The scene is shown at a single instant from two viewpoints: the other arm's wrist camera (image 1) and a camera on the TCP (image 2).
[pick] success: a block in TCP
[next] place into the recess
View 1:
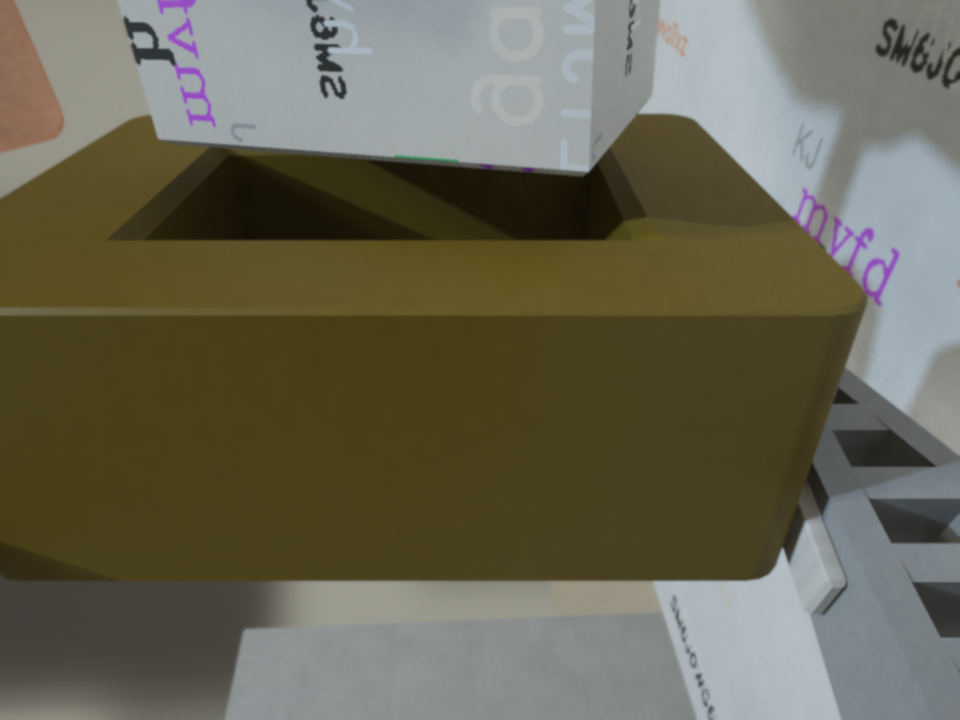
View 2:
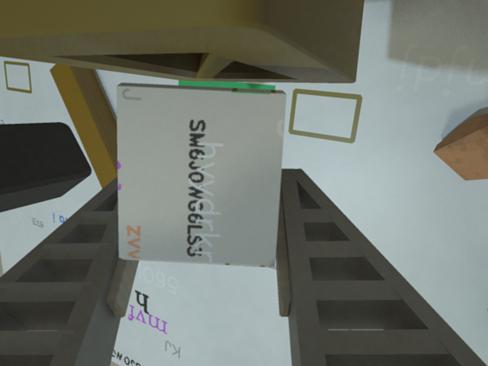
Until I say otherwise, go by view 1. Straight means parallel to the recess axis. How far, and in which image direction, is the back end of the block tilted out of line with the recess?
3° to the left
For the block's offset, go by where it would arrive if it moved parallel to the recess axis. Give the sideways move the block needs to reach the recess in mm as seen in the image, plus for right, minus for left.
-2.0 mm
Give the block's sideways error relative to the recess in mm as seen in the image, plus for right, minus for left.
+2.0 mm
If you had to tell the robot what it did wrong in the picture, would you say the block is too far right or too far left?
I'd say it's too far right.
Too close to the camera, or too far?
Too far.
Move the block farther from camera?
No
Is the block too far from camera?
Yes
